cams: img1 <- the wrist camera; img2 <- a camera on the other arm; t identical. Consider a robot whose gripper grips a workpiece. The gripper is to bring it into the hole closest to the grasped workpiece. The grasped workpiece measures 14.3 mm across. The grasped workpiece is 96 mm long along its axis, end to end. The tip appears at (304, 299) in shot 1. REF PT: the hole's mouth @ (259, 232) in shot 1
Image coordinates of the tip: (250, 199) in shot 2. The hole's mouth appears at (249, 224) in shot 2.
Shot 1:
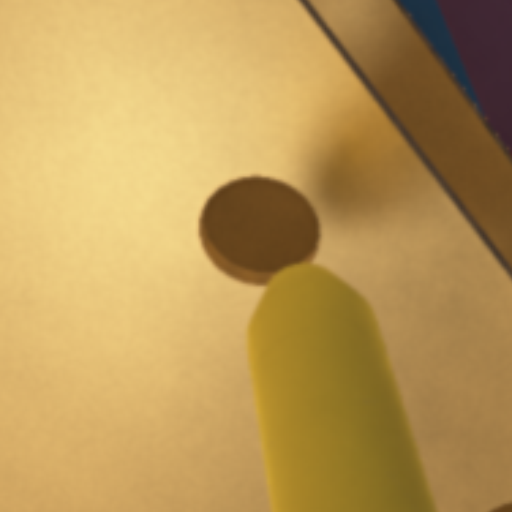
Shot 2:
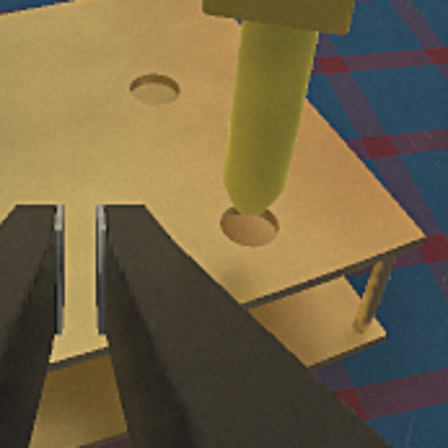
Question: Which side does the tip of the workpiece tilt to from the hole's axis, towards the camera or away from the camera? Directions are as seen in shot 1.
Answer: Away

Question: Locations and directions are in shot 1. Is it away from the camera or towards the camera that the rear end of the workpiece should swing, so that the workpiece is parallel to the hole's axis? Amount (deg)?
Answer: 3 degrees away

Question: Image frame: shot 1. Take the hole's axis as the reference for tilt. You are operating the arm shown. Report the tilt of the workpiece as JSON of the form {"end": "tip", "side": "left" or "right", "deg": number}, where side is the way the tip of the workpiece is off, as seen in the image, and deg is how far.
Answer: {"end": "tip", "side": "left", "deg": 11}

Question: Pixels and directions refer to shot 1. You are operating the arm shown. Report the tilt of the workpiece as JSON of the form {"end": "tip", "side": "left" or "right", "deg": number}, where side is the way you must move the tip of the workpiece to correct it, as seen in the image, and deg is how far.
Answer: {"end": "tip", "side": "right", "deg": 11}
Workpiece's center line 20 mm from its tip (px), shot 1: (326, 393)
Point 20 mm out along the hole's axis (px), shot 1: (239, 313)
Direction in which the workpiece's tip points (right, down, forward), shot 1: [-0.19, -0.52, 0.84]
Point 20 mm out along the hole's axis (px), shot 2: (260, 165)
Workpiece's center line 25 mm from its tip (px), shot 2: (263, 130)
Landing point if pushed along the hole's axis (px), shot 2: (242, 243)
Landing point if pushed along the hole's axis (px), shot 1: (314, 239)
